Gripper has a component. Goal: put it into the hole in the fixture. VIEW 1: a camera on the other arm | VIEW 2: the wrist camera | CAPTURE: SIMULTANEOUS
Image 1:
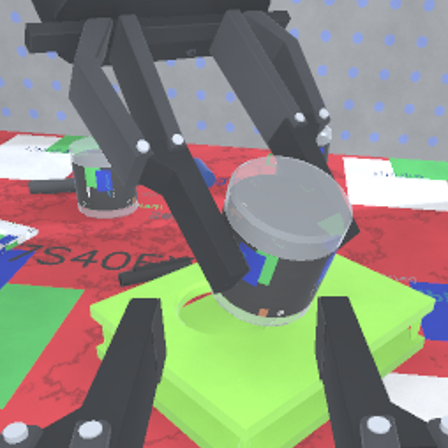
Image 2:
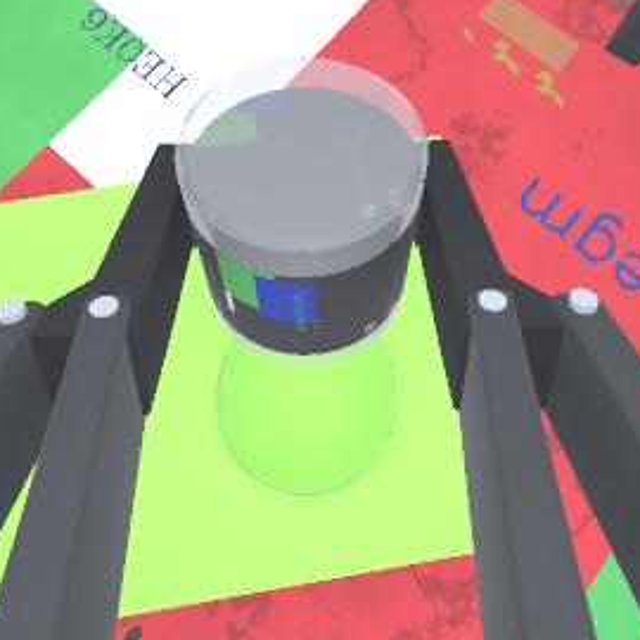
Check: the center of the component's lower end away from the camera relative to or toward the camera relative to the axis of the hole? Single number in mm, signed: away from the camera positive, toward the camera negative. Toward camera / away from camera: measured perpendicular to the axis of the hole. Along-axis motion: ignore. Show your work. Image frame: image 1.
Leading end at [260, 285], hole at [227, 304]
Gap along the axis ≈ 29.0 mm
Pushed straight in, it lands at [257, 333]
Its miss has a component of 28.2 px toward the camera
Scale that way ≈ 1.07 px/mm
Offset = 28.2 / 1.07 = 26.4 mm
Answer: -26.4
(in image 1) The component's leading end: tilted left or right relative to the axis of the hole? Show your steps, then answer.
Leading end at [260, 285]
50 mm back along its center line: [288, 207]
If it were straight, that would be at [265, 185]
The difference has a component of 22.5 px right
At about 2.38 px/mm, that's 22.5 / 2.38 = 9.5 mm
Its back end leans asin(9.5 / 50) = 11° that way, so its leading end points left
Answer: left
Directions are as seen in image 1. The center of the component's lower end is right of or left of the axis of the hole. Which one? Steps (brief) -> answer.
Leading end at [260, 285], hole at [227, 304]
Gap along the axis ≈ 29.0 mm
Pushed straight in, it lands at [257, 333]
Its miss has a component of 31.2 px right
Scale that way ≈ 1.88 px/mm
Offset = 31.2 / 1.88 = 16.6 mm
Answer: right
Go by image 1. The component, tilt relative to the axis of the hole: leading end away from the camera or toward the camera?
away
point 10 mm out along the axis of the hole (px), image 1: [227, 289]
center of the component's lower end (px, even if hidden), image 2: [307, 276]
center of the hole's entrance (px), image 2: [305, 395]
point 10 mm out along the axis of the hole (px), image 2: [304, 396]
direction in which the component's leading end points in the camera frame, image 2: [-0.01, 0.62, 0.78]
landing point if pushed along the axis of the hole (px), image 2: [311, 290]
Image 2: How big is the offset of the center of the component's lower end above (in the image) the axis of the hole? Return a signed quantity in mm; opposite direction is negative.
31.1
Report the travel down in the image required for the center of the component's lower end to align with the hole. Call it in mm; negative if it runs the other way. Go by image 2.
31.1
